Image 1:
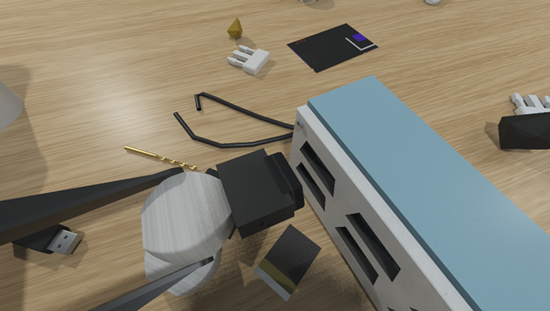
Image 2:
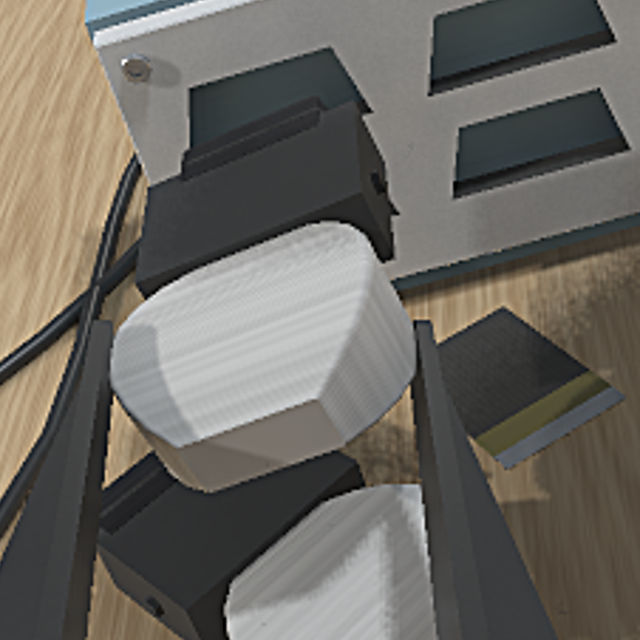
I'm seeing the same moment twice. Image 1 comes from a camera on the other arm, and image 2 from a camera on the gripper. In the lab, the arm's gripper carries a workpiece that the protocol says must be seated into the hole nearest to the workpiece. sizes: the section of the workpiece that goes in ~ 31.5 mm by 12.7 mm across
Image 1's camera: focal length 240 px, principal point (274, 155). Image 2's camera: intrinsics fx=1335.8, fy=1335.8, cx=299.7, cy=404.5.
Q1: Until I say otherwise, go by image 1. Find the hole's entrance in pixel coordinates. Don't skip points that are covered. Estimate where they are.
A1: (317, 166)

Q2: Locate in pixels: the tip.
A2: (291, 175)

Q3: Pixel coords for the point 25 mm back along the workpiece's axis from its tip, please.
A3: (244, 193)

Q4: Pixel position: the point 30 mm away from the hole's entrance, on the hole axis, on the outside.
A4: (265, 190)

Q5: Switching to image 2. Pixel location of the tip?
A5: (266, 151)

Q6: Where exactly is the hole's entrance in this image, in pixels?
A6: (270, 103)

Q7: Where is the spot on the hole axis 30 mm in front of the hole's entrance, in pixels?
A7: (282, 192)

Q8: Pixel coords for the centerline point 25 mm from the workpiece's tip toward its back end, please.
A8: (264, 237)

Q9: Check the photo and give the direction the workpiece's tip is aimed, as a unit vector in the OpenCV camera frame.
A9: [-0.01, -0.66, 0.75]

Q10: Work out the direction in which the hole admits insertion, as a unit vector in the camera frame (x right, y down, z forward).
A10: [-0.08, -0.63, 0.77]

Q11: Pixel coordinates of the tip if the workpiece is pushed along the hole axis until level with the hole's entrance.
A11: (261, 110)

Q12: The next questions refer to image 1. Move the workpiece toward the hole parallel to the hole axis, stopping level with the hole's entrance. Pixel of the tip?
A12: (315, 163)

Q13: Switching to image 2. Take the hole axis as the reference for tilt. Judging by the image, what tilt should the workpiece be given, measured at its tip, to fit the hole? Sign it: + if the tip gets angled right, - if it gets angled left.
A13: -4°

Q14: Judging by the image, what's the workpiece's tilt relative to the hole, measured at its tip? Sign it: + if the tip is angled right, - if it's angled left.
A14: 4°

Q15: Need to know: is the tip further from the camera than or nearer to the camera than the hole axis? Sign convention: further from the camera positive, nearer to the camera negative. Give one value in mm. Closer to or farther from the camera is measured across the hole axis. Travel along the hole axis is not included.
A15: 1.1

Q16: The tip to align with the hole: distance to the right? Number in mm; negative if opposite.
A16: 1.8

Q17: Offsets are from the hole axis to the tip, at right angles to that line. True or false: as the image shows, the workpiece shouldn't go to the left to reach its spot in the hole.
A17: True

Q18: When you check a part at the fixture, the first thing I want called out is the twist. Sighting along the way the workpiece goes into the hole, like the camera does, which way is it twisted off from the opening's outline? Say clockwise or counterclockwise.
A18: counterclockwise

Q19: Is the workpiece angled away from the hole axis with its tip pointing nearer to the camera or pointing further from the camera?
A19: nearer

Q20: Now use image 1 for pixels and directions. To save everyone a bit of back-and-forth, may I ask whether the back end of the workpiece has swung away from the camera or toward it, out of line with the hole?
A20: Away

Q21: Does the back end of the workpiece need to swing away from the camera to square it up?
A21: No
